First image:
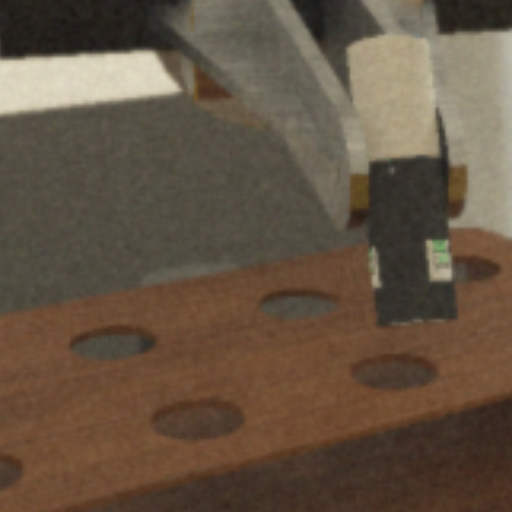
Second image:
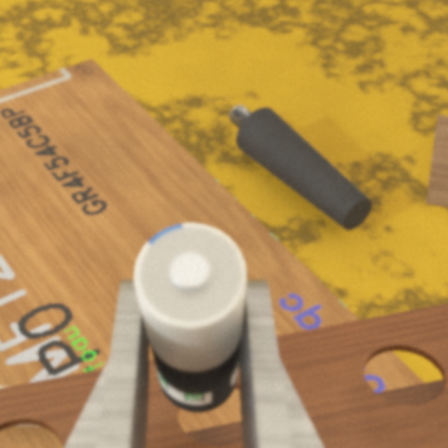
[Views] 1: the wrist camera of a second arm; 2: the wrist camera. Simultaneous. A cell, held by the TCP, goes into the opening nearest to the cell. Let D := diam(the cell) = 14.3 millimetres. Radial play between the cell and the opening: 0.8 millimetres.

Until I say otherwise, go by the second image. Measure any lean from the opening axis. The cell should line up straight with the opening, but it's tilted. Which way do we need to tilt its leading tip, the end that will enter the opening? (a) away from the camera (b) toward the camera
b
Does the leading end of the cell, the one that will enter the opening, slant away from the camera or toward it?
away
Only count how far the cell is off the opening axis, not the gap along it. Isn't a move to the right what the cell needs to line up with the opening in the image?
Yes
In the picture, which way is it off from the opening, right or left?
left
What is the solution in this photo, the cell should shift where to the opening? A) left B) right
B
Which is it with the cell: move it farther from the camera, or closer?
Move it closer to the camera, 1.2 mm.
